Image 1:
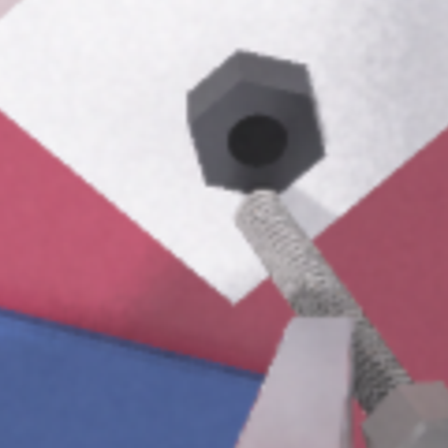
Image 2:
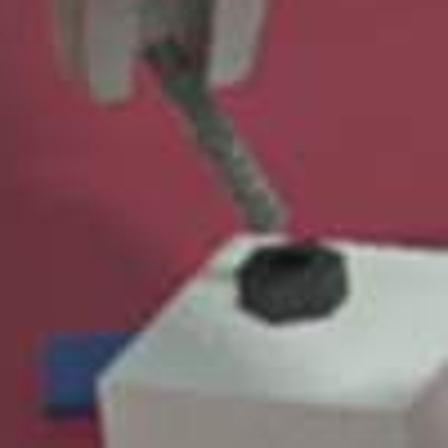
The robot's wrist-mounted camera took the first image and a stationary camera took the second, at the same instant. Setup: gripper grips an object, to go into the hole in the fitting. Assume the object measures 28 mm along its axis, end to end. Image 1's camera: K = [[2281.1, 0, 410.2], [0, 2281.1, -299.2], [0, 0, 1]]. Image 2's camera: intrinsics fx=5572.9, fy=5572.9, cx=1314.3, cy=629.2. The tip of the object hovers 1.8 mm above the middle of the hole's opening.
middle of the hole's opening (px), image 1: (257, 140)
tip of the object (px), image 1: (256, 209)
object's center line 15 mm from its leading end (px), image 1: (345, 335)
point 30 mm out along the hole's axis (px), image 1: (280, 398)
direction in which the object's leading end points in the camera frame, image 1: [-0.47, -0.41, 0.78]
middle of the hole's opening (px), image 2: (290, 261)
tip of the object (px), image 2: (269, 226)
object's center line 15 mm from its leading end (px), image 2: (194, 105)
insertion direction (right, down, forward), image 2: [0.02, 0.87, 0.49]
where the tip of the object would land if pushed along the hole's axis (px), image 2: (271, 243)
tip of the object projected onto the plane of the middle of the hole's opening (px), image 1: (255, 196)
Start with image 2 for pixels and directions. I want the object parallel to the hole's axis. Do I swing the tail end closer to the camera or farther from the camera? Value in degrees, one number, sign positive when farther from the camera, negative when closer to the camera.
+3
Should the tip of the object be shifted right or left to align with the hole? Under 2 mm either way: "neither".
neither
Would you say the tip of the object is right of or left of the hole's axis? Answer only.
left
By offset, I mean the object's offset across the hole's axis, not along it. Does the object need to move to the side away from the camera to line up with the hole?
No
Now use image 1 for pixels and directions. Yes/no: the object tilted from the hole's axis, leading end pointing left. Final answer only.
yes
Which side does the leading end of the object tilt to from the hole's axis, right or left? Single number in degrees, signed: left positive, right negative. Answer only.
+21
